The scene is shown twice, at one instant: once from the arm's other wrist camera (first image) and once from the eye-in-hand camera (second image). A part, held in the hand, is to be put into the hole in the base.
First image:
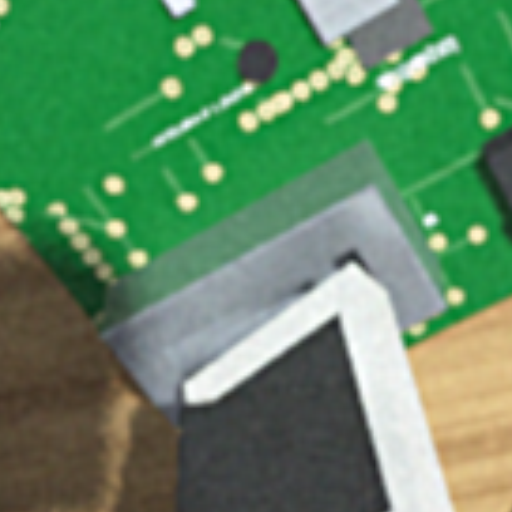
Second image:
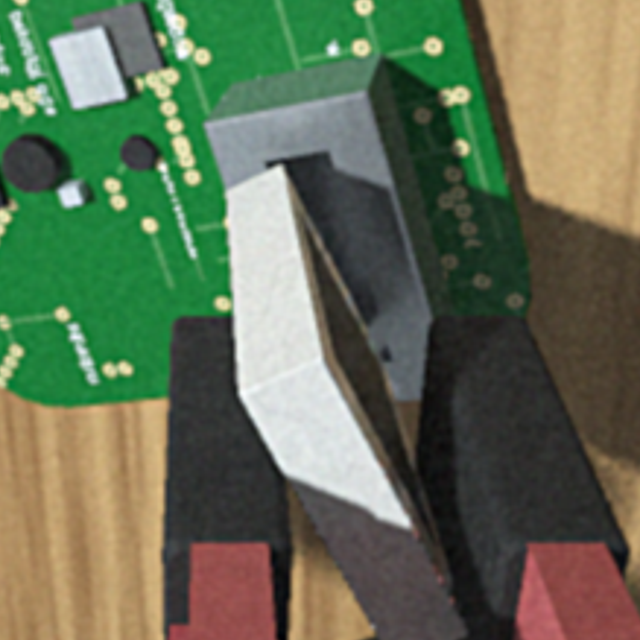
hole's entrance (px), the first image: x=273, y=323
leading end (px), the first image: x=282, y=337
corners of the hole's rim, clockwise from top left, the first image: x=163, y=350, x=354, y=247, x=385, y=296, x=197, y=394
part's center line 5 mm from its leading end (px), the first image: x=290, y=370
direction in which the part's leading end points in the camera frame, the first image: [-0.19, -0.80, 0.57]
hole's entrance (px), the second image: x=329, y=263
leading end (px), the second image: x=307, y=278
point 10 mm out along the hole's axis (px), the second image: x=312, y=314
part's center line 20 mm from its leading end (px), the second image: x=330, y=384
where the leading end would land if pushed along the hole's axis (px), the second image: x=317, y=250
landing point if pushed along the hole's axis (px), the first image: x=282, y=311
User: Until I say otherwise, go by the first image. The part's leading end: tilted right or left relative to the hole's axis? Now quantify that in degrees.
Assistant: 9 deg left
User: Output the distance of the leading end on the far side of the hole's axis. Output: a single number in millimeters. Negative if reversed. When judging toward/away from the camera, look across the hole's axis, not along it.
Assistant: -2
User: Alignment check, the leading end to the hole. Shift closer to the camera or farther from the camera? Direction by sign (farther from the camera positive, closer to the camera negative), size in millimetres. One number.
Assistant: 2
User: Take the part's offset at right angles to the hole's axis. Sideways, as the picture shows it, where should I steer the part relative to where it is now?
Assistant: Further left
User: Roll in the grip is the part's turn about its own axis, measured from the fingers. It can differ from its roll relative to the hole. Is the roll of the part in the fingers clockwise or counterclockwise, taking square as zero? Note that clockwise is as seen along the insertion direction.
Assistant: counterclockwise
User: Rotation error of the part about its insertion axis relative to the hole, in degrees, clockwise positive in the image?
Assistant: -10
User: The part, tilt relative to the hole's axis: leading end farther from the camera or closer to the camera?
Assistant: closer
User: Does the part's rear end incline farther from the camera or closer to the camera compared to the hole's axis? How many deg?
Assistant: 15 deg farther
